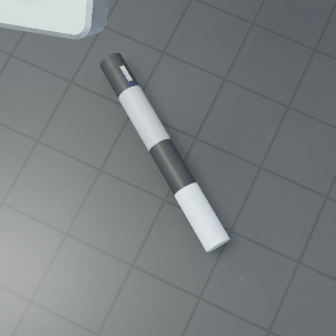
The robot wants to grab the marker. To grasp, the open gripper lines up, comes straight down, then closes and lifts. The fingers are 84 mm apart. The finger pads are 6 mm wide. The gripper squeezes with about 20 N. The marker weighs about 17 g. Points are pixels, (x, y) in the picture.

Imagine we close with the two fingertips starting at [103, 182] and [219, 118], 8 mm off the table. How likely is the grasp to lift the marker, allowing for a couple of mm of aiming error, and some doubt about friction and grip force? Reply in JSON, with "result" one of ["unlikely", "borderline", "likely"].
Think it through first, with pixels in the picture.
Way in: clear.
The fingers overlap it by 8 mm from their tips.
Width at the pads: 15 mm
Once gripped, the pads press on it about 5° from head-on.
Weight: about 17 g
Center of mass: [162, 150], 0 mm horizontally from the middle of where it's gripped
The pads can hold that.
Answer: {"result": "likely"}
